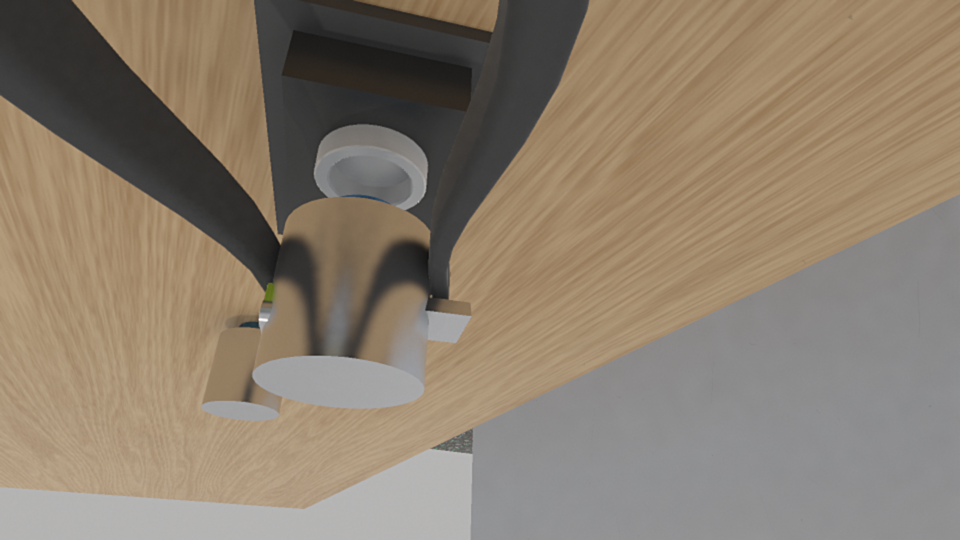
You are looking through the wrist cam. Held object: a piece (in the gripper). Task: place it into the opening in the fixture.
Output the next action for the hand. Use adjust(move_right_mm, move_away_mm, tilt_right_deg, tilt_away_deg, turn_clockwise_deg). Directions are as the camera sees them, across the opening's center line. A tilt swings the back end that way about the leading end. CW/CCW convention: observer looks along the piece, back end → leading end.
adjust(0.4, -0.4, 0, 0, 0)
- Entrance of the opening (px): (370, 183)
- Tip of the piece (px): (364, 217)
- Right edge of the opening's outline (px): (410, 190)
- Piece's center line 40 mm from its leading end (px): (342, 370)
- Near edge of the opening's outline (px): (374, 158)
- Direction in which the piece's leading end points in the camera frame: [0.02, -0.87, 0.49]
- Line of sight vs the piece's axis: 57°
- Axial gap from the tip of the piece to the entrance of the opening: 10.2 mm
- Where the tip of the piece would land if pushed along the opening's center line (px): (368, 184)
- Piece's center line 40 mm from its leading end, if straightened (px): (342, 370)
